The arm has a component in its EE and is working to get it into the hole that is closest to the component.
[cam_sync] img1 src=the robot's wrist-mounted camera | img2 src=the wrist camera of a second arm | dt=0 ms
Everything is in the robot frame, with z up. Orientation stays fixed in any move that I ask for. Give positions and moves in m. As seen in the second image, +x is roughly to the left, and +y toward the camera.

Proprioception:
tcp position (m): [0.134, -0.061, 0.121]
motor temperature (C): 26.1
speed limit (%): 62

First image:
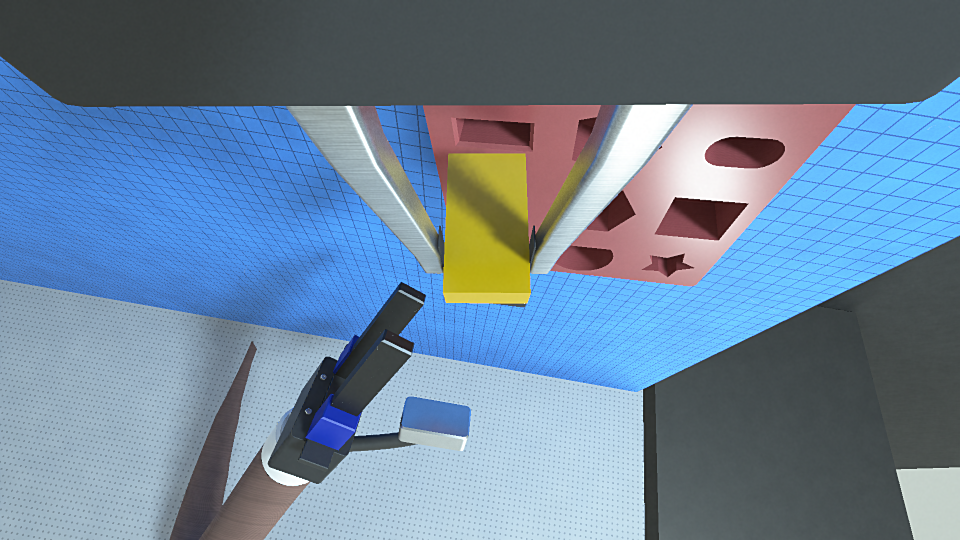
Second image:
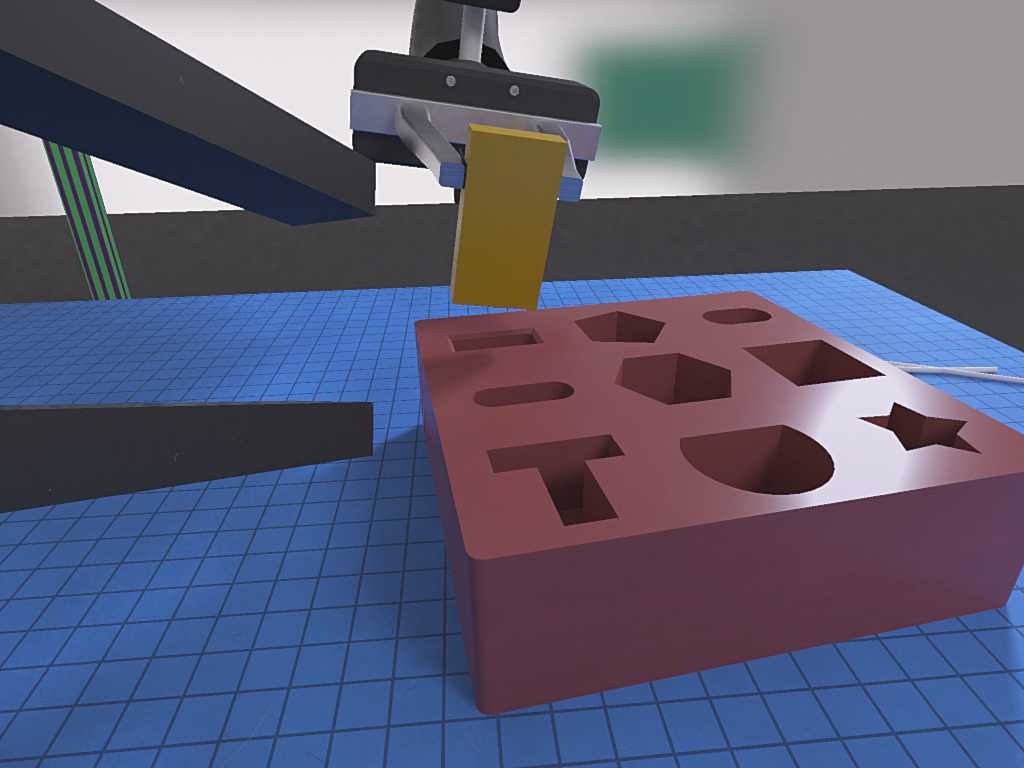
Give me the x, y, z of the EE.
[0.134, -0.061, 0.121]

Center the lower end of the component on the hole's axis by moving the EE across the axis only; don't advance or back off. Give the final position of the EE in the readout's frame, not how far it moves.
[0.134, -0.061, 0.121]
